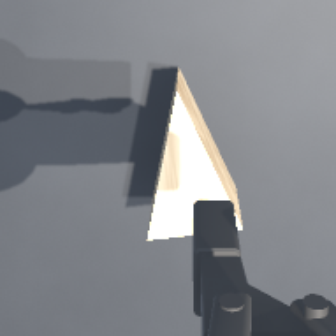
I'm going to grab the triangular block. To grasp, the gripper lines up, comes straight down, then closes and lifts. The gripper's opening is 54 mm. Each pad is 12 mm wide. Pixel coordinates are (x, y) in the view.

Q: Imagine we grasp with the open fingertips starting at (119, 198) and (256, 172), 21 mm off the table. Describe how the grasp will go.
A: It's held firmly, and lifts cleanly.
